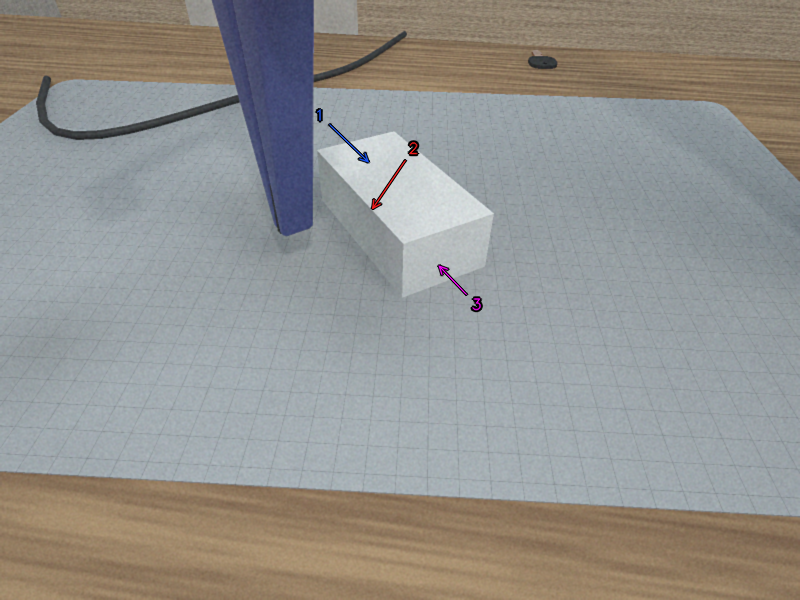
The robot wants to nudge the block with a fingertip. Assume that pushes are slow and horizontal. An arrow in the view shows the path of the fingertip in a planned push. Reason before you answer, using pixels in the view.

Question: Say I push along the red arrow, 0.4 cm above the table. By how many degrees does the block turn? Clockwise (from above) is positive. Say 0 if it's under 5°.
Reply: Center of mass: (397, 206)
Path: (405, 160) to (372, 208)
Looking along the push, its line passes 1.8 cm right of the center of mass.
Pushing on the right turns it counterclockwise.
Answer: -33
